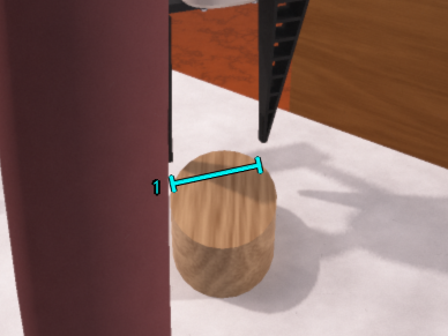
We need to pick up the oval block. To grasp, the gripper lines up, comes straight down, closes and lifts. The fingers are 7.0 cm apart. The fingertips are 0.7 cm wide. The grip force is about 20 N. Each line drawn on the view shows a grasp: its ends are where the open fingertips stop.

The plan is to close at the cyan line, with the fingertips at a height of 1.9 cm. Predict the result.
It slips out as the fingers close.
